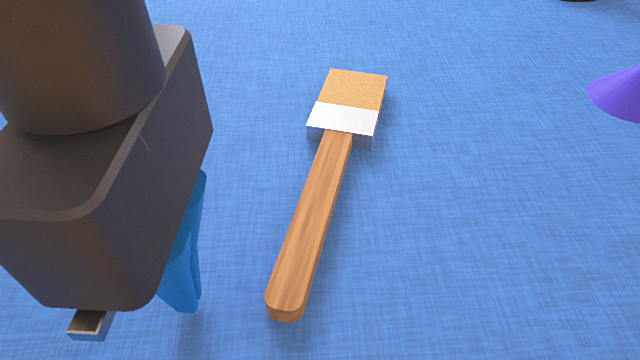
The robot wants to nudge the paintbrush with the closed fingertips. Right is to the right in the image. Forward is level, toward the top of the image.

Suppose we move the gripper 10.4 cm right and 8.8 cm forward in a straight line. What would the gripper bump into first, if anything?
The paintbrush
